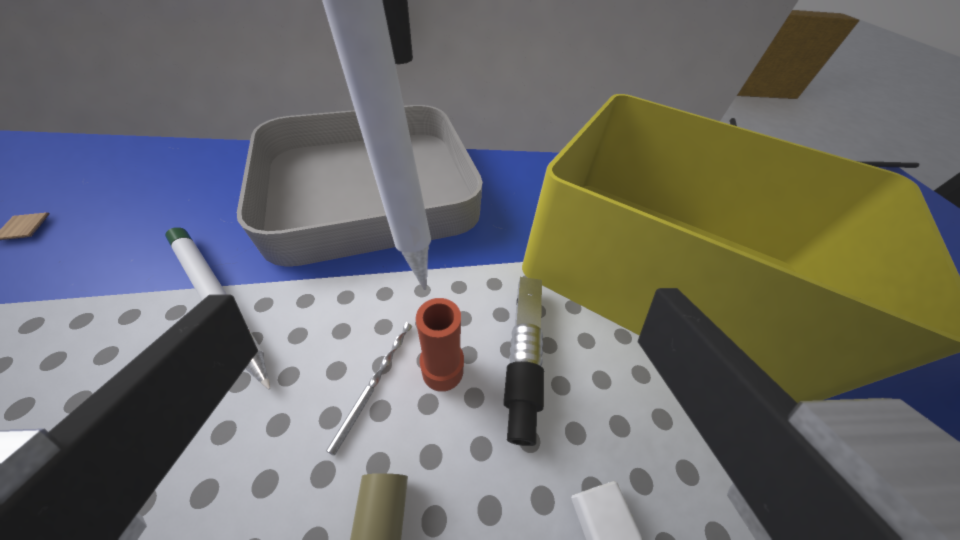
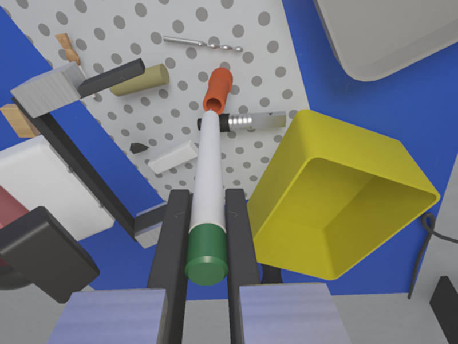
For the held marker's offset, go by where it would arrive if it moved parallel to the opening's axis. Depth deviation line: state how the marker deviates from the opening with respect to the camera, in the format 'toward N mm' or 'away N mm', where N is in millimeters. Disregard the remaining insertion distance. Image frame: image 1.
away 2 mm

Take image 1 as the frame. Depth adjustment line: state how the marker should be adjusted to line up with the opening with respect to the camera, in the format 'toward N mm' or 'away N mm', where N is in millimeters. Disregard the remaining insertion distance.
toward 2 mm

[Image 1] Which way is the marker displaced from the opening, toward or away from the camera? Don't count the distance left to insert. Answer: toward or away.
away

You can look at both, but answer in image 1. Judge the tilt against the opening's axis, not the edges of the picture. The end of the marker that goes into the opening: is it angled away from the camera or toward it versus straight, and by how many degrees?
Toward the camera, 11.9°

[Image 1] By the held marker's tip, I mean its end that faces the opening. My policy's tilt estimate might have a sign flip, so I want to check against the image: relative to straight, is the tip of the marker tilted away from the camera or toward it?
The tip is tilted toward the camera.

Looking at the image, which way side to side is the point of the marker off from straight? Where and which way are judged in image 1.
Right

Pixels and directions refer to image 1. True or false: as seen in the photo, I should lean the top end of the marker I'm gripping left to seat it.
False

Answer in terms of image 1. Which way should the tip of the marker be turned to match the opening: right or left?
Left

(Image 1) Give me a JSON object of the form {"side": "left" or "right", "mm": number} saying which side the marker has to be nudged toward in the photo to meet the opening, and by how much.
{"side": "right", "mm": 4}

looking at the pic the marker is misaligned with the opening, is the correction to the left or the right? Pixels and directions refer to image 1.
to the right

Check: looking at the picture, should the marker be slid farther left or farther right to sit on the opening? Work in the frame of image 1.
Farther right
